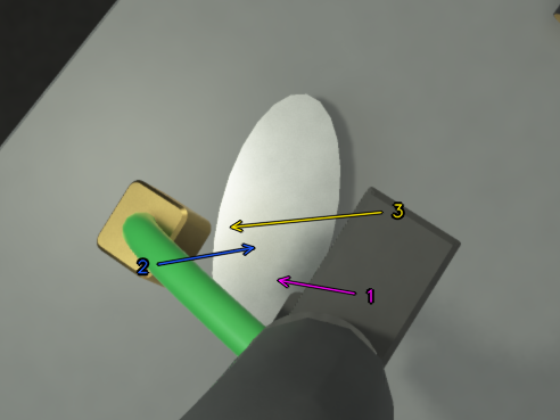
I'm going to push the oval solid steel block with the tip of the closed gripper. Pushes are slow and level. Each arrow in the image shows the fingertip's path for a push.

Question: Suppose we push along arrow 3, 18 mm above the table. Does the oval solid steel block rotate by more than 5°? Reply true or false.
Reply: false
